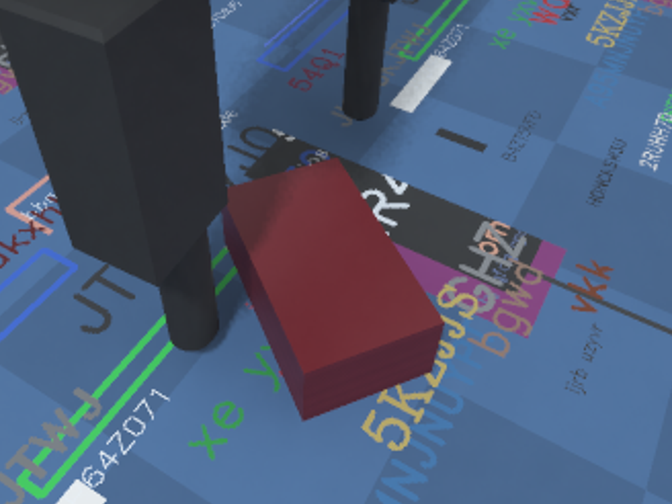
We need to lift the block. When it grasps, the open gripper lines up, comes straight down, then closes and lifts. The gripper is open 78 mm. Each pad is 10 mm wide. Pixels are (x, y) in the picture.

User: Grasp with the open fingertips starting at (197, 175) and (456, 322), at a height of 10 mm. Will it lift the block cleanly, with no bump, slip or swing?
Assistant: No
